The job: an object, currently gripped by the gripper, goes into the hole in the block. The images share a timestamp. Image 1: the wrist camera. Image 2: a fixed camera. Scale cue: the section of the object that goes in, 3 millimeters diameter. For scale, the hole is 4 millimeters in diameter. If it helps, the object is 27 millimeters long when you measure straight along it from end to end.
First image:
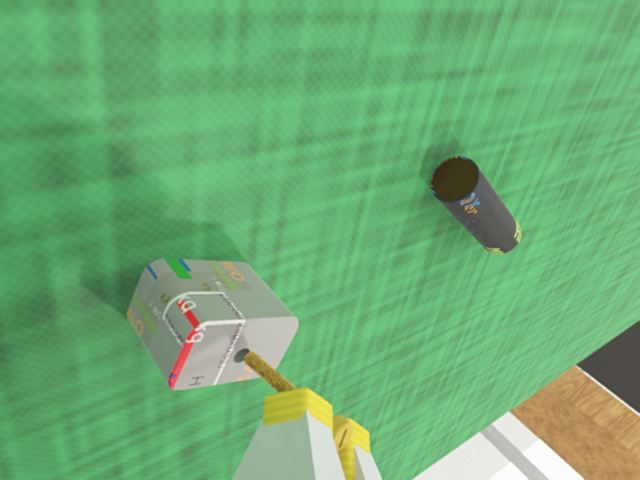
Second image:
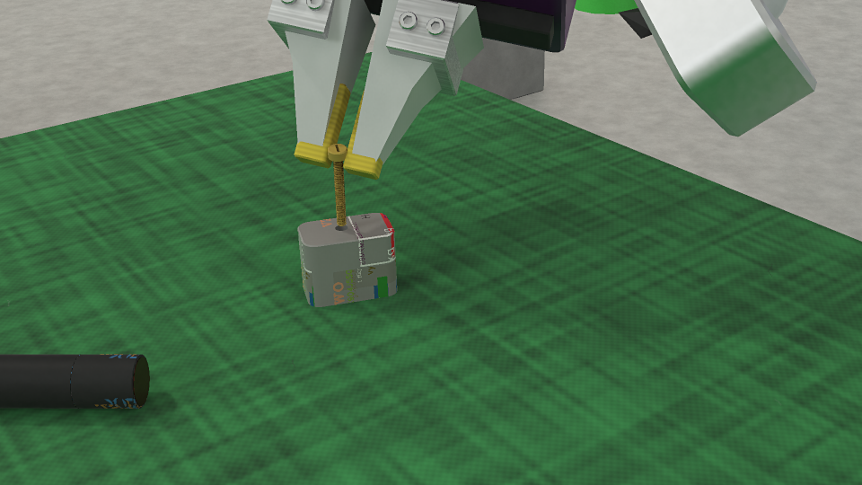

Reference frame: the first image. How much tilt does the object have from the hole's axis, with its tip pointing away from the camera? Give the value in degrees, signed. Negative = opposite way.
6.5
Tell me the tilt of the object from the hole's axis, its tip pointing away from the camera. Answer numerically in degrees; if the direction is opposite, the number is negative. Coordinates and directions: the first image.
6.5
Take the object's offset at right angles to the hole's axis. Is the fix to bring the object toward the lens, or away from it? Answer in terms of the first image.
Away from the lens, 0.8 mm.
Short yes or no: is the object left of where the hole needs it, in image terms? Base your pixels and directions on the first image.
No
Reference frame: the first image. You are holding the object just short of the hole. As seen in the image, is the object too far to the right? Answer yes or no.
Yes
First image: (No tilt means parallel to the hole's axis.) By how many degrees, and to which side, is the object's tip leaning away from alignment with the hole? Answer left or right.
8.7 degrees, left
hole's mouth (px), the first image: [241, 355]
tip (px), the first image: [249, 357]
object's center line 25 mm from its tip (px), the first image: [333, 430]
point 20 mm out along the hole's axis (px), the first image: [295, 427]
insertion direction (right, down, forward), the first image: [-0.59, -0.54, 0.60]
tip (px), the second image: [341, 223]
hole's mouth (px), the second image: [341, 227]
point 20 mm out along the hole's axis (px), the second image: [337, 168]
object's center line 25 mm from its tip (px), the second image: [337, 155]
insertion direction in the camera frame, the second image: [0.03, 0.89, 0.46]
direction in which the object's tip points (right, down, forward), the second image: [-0.01, 0.78, 0.62]
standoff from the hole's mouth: 2.0 mm
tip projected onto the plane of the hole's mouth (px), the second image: [342, 229]
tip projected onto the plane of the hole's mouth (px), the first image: [244, 350]
